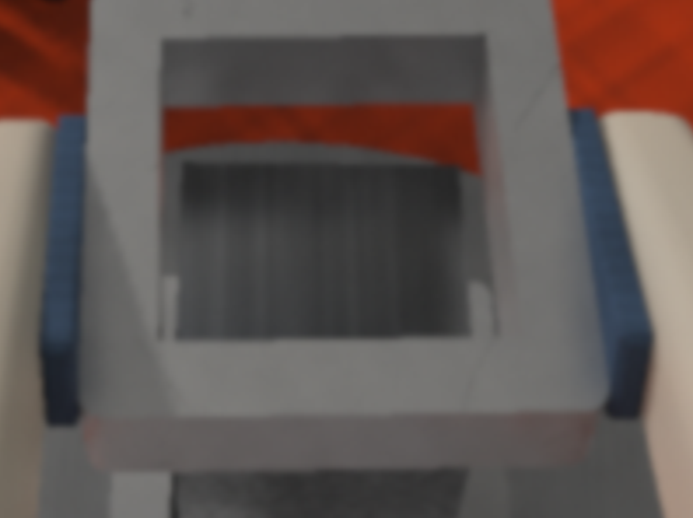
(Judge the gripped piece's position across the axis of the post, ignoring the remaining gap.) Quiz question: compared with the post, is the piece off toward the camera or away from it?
Away from it

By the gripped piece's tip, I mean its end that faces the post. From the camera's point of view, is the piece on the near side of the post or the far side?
The far side.

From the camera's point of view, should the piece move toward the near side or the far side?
Toward the near side.

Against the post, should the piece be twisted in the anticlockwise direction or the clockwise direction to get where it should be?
clockwise

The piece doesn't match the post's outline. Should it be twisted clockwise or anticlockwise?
clockwise

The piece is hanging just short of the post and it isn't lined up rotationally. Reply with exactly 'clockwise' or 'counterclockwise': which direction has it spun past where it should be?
counterclockwise
